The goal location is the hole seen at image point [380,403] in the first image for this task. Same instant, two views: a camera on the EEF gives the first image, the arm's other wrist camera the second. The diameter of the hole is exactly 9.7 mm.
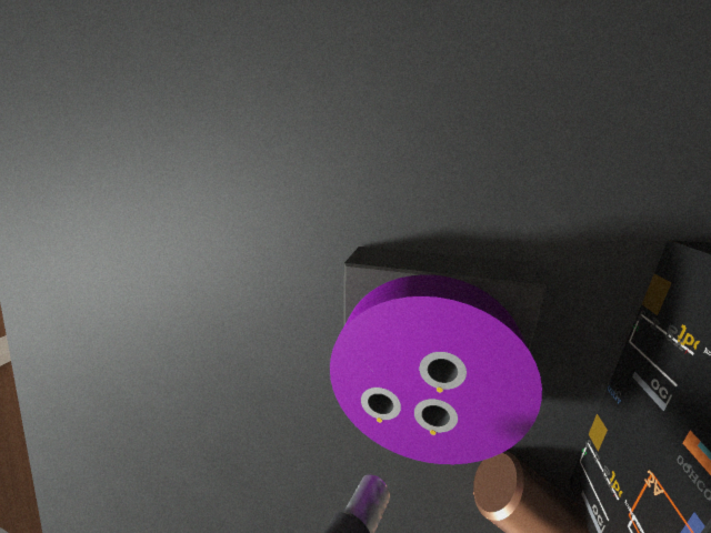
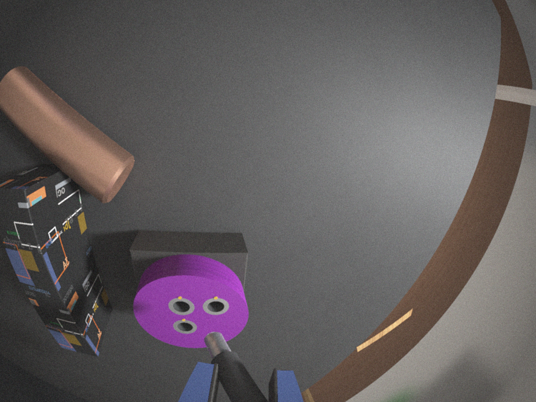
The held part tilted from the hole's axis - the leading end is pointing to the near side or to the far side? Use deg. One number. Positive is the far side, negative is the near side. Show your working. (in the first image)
If it were straight, the held part would be seen about 57° from end-on
It's seen about 60° from end-on
Its rear end leans 60 - 57 = 3° to the far side, so its leading end points to the near side
So: -3
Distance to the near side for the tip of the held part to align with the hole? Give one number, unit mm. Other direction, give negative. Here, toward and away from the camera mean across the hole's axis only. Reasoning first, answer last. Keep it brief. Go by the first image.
The first image: leading end at (378, 484), hole at (380, 403)
The second image: leading end at (211, 335), hole at (215, 306)
Let g be the gap along the axis, d the offset away from the first image's camera, and s the offset to the right in the first image
s ≈ 4.3 mm
In the first image it looks 21.2 mm out along the axis: 0.72 g + 0.7 d - 0.02 s = 21.2
In the second image it looks 14.1 mm out along the axis: 0.75 g - 0.66 d - 0.1 s = 14.1
Solving: g = 24.2 mm, d = 5.5 mm
So: 5.5
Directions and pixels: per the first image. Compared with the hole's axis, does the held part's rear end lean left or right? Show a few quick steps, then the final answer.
Leading end at (378, 484)
10 mm back along its center line: (361, 517)
If it were straight, that would be at (371, 522)
The difference has a component of 11.1 px left
At about 3.88 px/mm, that's 11.1 / 3.88 = 2.9 mm
Its rear end leans asin(2.9 / 10) = 17° that way, so its leading end points right
So: Left
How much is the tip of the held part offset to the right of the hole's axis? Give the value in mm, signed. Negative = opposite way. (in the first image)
4.3
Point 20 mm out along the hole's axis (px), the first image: (369, 453)
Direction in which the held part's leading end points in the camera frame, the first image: [0.52, -0.29, 0.80]
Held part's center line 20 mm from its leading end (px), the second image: (230, 370)
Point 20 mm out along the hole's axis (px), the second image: (219, 335)
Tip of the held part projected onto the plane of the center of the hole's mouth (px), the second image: (208, 299)
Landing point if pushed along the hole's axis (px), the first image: (389, 418)
